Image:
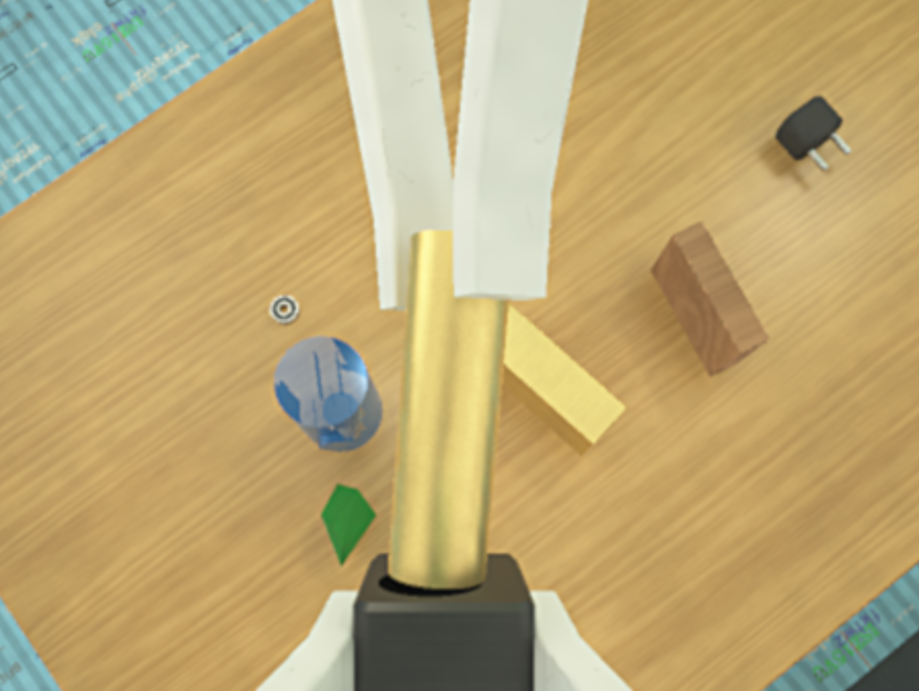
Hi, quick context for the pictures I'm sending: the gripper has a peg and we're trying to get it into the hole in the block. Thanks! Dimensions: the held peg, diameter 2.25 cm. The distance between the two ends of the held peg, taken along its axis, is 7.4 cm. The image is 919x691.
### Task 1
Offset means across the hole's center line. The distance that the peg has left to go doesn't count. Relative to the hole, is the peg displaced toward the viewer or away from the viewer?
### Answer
Away from the viewer
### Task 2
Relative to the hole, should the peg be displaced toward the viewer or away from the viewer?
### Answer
Toward the viewer
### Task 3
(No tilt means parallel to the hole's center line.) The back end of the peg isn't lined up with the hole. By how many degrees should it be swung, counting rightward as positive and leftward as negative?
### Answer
-4°
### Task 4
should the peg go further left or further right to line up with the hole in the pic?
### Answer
further left
